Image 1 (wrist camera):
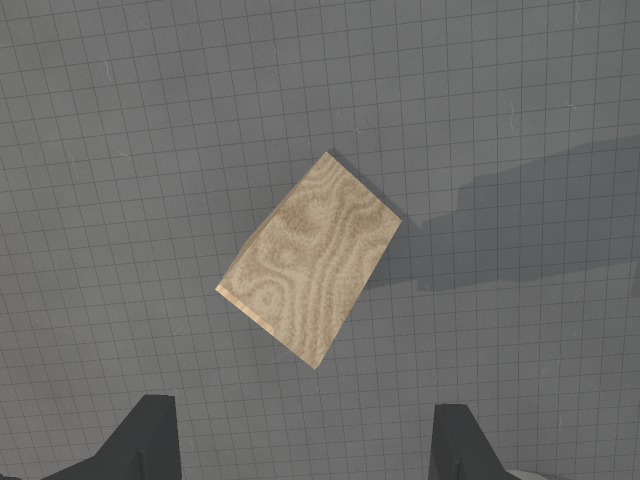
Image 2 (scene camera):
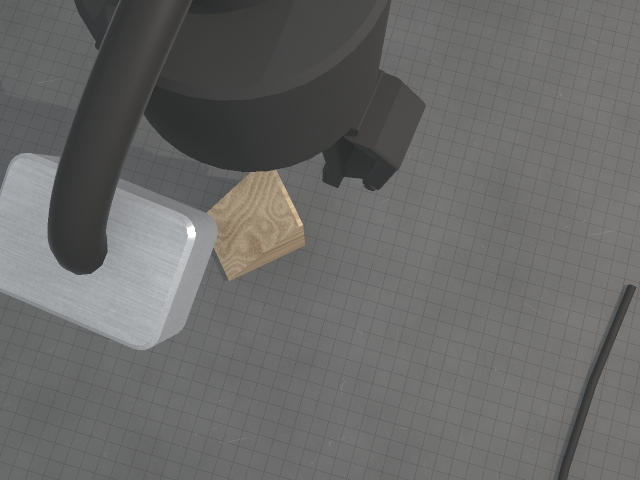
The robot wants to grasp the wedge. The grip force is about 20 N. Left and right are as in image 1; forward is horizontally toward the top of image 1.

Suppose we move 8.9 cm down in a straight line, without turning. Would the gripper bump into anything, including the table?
Yes.
